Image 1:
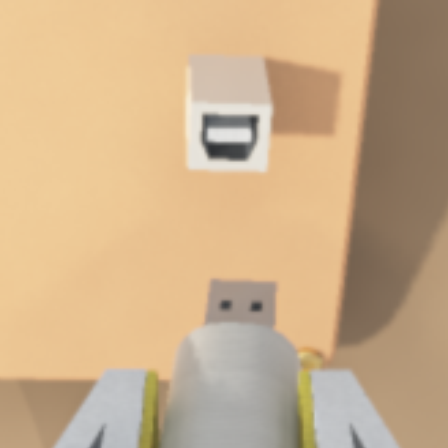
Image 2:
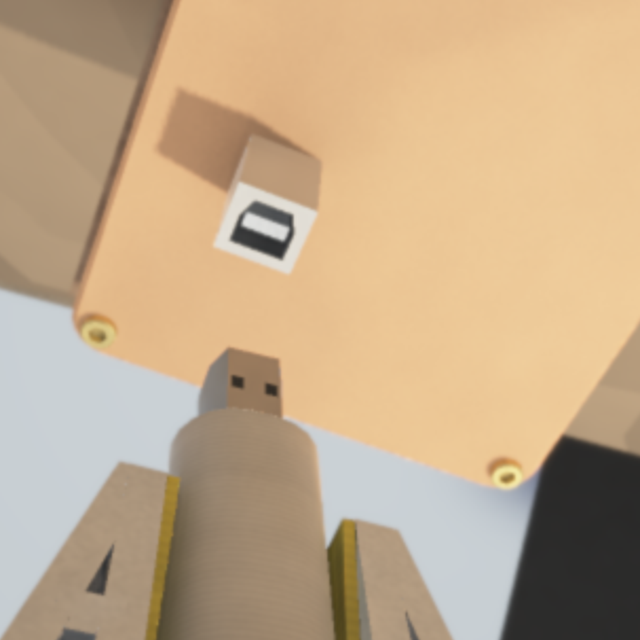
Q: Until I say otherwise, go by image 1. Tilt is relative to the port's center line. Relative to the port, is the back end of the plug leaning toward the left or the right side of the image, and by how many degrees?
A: Toward the left side, 6 degrees
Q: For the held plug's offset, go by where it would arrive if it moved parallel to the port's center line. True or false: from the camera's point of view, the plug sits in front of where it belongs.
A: False
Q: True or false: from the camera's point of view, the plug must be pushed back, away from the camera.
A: False
